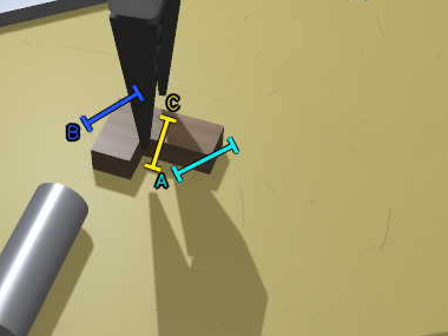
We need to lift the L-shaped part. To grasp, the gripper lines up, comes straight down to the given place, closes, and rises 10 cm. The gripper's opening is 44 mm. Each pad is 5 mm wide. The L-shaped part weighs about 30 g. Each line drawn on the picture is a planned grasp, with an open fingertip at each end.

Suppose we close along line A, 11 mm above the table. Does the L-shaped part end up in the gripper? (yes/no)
no
